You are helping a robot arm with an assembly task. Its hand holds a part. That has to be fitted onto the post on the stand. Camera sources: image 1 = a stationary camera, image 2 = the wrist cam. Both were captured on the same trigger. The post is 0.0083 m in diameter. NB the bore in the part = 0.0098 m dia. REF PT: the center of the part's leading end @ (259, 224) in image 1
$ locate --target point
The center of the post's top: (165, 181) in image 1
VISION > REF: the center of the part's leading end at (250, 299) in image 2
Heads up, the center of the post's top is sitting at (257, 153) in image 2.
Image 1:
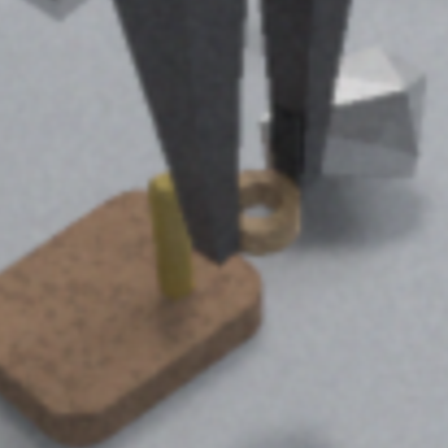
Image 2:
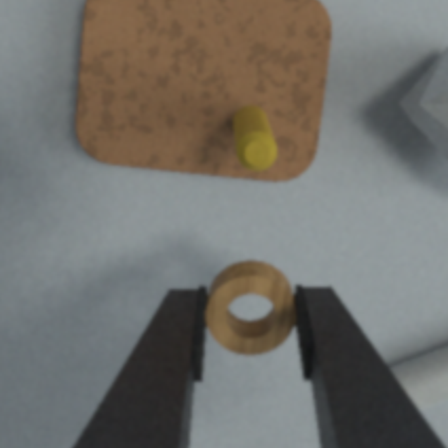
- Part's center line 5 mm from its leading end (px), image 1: (258, 209)
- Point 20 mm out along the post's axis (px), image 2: (263, 178)
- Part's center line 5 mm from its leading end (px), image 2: (250, 310)
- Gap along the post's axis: 6.8 mm
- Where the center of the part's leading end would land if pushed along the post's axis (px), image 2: (249, 285)
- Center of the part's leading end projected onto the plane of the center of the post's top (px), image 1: (260, 247)

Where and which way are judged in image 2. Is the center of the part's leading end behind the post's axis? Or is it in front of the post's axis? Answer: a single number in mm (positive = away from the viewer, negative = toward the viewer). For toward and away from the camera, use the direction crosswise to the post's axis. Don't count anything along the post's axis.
28.1

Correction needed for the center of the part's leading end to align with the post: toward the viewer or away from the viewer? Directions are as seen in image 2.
Toward

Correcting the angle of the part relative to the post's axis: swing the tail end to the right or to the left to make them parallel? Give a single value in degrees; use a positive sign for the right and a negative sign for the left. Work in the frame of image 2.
2

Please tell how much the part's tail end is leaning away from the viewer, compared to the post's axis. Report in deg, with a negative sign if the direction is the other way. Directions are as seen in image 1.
-3

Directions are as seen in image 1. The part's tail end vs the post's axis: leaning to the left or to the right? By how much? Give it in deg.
1° right
